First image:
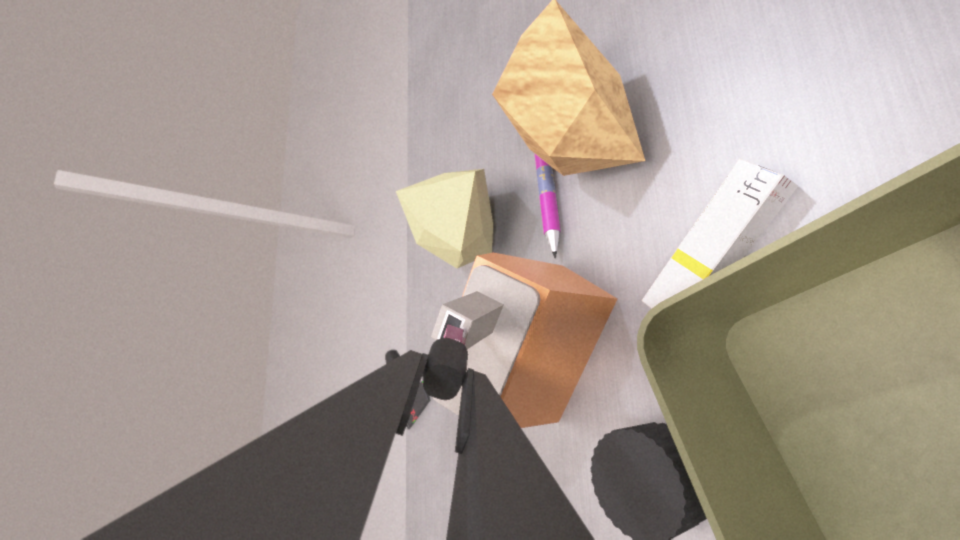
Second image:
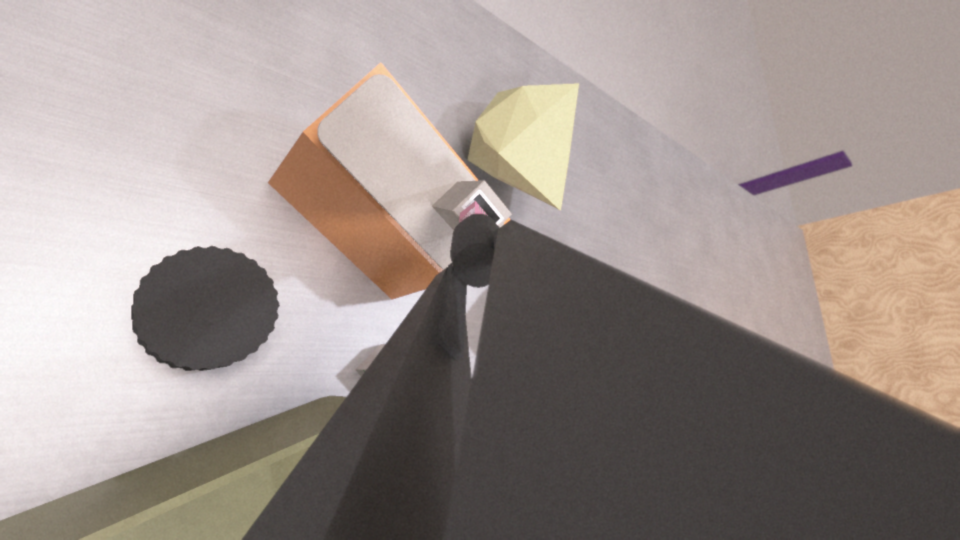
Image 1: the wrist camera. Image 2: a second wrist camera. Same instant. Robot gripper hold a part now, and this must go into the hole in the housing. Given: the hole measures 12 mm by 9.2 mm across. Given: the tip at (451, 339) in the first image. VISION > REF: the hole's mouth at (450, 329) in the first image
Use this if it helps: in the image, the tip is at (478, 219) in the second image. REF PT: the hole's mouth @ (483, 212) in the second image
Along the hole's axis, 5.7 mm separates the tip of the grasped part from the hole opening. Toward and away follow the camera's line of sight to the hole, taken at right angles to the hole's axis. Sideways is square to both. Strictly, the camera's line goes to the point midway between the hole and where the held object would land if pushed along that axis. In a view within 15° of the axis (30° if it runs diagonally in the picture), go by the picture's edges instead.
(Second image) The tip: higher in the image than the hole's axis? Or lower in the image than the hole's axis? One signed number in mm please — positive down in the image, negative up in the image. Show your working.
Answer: Tip at (478, 219), hole at (483, 212)
Gap along the axis ≈ 5.7 mm
Pushed straight in, it lands at (473, 218)
Its miss has a component of 7.3 px down in the image
Scale that way ≈ 2.86 px/mm
Offset = 7.3 / 2.86 = 2.6 mm
Final answer: 2.6
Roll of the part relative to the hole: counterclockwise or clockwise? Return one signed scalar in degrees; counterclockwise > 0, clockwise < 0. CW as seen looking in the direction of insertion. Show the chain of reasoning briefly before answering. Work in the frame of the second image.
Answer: Across its tip, its midline runs from (468, 226) to (488, 211)
Matched to the hole, that would run from (468, 226) to (488, 211)
So it's rolled about 0°
Final answer: 0
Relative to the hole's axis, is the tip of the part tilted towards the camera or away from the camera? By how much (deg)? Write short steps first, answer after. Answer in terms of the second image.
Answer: Tip at (478, 219)
30 mm back along its center line: (478, 259)
If it were straight, that would be at (512, 227)
The difference has a component of 23.3 px towards the camera
At about 3.42 px/mm, that's 23.3 / 3.42 = 6.8 mm
Its tail end leans asin(6.8 / 30) = 13° that way, so its tip points away from the camera
Final answer: Away, 13 degrees
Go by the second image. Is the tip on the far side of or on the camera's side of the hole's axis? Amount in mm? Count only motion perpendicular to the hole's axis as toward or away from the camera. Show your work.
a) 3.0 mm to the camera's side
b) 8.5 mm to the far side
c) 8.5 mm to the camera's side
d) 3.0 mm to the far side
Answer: The second image: tip at (478, 219), hole at (483, 212)
The first image: tip at (451, 339), hole at (450, 329)
Let g be the gap along the axis, d the offset away from the second image's camera, and s the offset downward in the second image
s ≈ 2.5 mm
In the second image it looks -1.1 mm out along the axis: 0.32 g + 0.95 d - 0.03 s = -1.1
In the first image it looks 1.7 mm out along the axis: 0.53 g - 0.23 d - 0.82 s = 1.7
Solving: g = 5.8 mm, d = -3.0 mm
Final answer: a
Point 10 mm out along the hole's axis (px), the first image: (439, 335)
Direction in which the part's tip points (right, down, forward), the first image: [0.02, -0.26, 0.97]
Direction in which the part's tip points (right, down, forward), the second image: [0.00, -0.47, 0.88]
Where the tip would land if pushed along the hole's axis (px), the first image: (457, 335)
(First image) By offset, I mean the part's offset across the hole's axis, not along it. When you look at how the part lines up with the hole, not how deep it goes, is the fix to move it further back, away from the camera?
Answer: Yes
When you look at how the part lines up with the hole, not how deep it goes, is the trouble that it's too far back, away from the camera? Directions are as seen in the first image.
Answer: No
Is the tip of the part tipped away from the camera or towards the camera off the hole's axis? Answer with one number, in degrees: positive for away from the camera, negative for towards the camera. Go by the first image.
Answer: 16
